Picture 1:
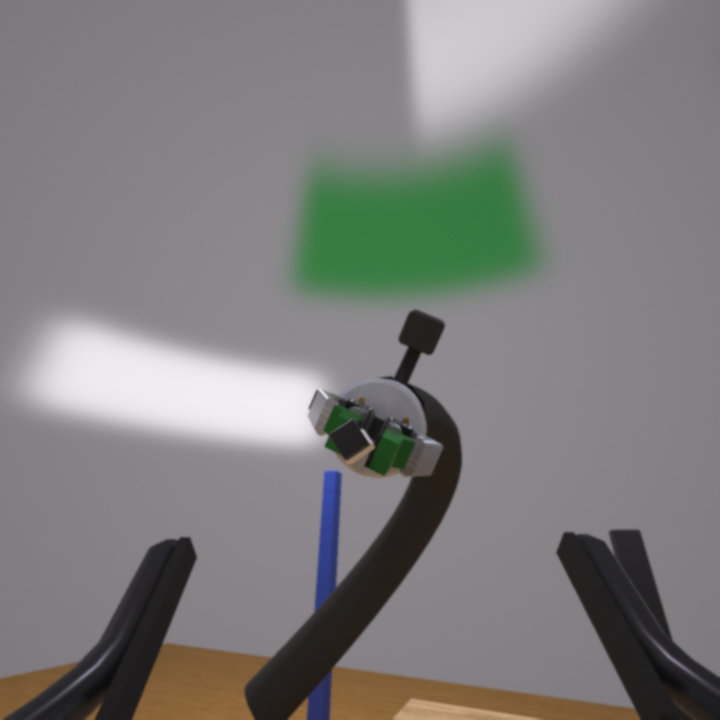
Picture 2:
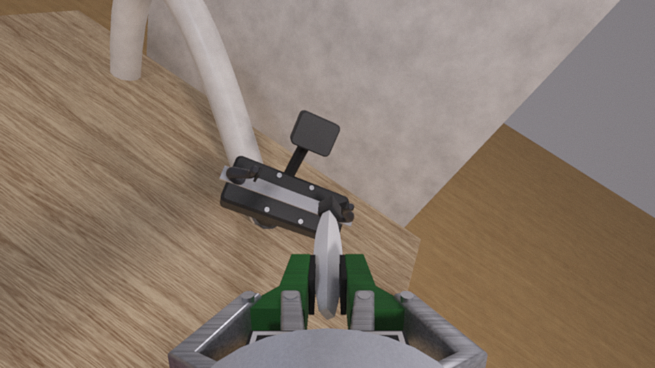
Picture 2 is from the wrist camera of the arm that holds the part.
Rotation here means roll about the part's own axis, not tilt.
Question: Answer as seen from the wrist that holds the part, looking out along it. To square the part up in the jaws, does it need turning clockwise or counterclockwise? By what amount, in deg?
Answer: clockwise, 32°

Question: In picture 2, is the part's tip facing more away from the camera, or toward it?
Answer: away

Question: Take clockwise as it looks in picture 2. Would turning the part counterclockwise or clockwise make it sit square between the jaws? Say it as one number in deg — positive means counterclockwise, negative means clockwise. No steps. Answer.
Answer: -32
